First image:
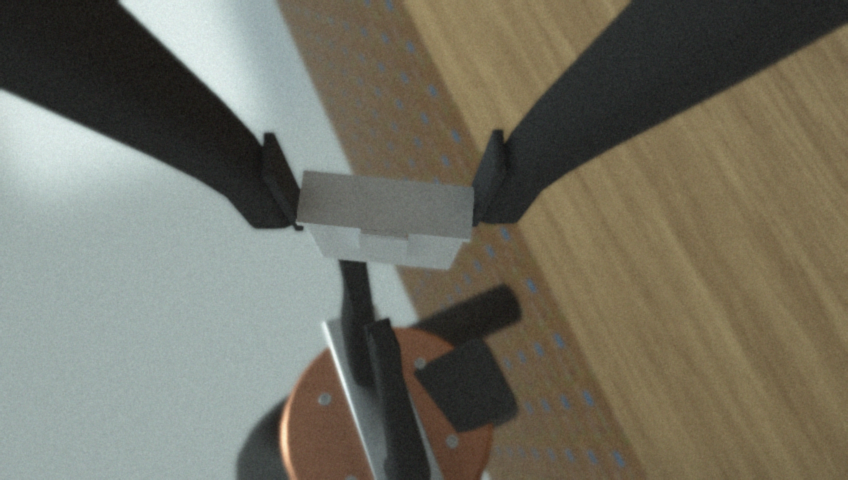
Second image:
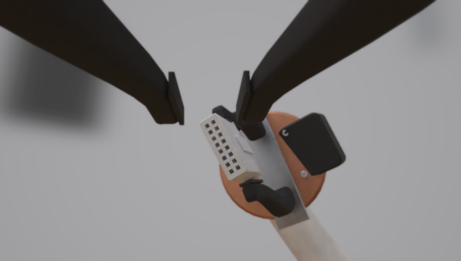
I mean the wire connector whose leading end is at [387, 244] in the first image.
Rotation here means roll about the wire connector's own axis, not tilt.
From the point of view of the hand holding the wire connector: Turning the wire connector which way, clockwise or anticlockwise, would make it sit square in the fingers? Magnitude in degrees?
Anticlockwise, 7°
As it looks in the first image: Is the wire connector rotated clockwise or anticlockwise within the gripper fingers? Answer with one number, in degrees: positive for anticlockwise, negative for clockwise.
-7
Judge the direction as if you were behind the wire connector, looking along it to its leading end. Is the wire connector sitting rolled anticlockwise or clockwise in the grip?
Clockwise
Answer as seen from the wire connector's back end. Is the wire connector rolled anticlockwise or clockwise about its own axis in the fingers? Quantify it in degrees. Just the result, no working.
Clockwise, 7°
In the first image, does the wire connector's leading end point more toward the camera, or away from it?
Away
